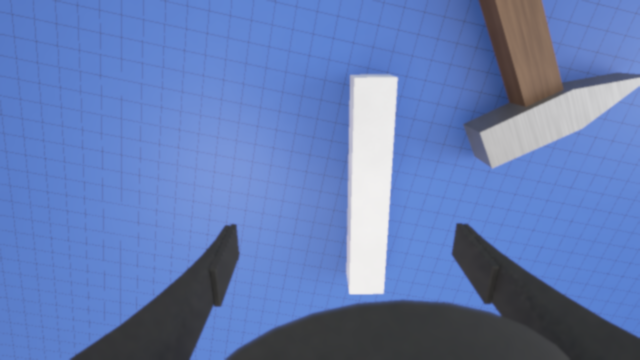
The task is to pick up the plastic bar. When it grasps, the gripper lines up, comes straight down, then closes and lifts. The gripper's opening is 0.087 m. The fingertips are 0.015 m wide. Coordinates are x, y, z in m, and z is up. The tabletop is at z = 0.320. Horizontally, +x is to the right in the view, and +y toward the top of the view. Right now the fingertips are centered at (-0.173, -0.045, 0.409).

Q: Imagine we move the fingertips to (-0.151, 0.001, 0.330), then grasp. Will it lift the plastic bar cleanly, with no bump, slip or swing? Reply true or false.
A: true

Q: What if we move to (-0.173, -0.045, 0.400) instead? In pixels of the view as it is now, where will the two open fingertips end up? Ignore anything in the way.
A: (242, 228) and (445, 227)

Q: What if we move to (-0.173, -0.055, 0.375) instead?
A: (254, 222) and (425, 221)

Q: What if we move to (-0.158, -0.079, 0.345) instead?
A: (288, 233) and (430, 232)

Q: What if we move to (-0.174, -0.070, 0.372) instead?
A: (254, 244) and (418, 243)
